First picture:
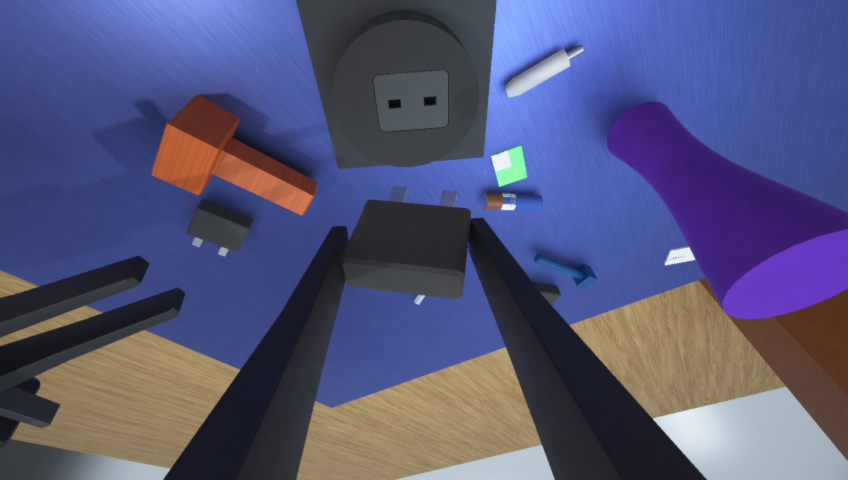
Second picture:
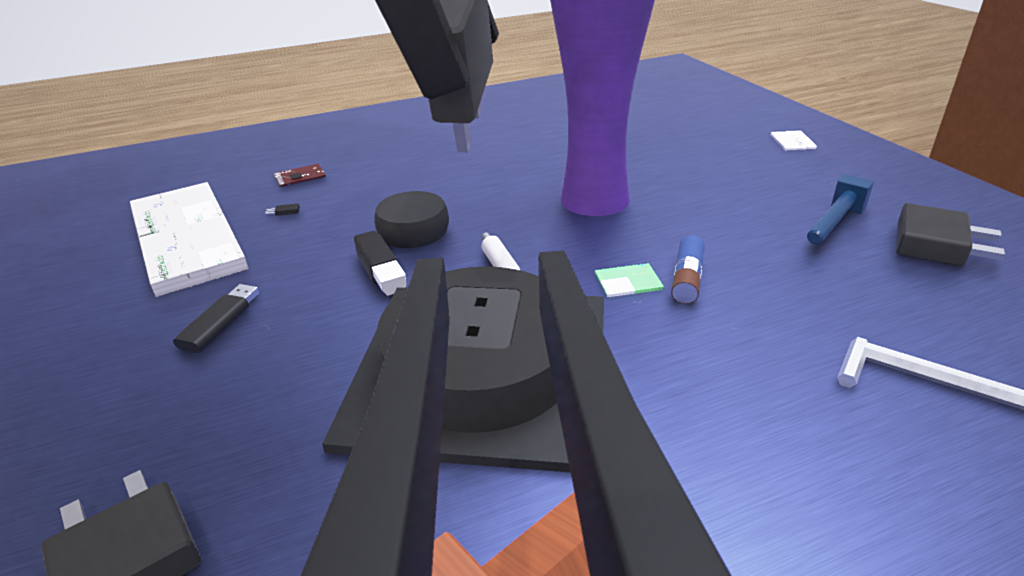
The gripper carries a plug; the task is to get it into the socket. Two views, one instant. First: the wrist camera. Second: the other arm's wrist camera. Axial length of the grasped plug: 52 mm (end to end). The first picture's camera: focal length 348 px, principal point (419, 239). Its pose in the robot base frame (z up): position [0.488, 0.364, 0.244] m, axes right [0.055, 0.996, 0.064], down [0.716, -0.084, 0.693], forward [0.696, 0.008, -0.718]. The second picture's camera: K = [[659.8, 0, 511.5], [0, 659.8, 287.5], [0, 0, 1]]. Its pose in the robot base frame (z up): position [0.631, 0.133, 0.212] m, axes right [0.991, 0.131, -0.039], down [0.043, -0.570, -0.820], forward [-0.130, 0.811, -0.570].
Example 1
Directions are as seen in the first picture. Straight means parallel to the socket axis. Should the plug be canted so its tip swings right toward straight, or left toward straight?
Left

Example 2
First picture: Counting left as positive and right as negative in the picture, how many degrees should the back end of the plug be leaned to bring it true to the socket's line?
-13°

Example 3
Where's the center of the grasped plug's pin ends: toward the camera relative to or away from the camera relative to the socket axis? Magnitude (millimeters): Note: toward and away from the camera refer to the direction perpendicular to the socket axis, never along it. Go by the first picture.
away, 3.4 mm

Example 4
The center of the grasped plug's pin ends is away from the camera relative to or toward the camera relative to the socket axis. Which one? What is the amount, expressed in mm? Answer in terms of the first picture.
away, 3.4 mm

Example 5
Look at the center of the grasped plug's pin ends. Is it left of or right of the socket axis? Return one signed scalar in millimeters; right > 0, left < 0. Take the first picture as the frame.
0.7

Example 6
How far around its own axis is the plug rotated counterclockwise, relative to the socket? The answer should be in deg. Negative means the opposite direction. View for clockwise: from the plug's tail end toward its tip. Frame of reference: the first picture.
-2
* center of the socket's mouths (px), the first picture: (412, 102)
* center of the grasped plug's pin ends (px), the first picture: (424, 191)
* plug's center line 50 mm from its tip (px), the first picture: (401, 277)
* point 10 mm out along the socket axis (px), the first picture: (413, 109)
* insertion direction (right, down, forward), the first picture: [-0.06, -0.69, 0.72]
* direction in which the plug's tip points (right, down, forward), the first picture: [0.17, -0.69, 0.70]
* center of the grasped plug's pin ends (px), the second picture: (470, 130)
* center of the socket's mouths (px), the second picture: (477, 315)
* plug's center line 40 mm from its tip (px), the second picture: (456, 31)
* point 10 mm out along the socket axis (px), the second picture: (475, 297)
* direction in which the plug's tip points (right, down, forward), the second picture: [0.07, 0.66, 0.74]
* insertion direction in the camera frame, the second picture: [0.04, 0.82, 0.57]
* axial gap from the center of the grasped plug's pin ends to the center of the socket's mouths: 88.3 mm
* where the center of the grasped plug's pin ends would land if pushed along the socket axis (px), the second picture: (484, 314)
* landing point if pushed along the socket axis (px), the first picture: (414, 107)
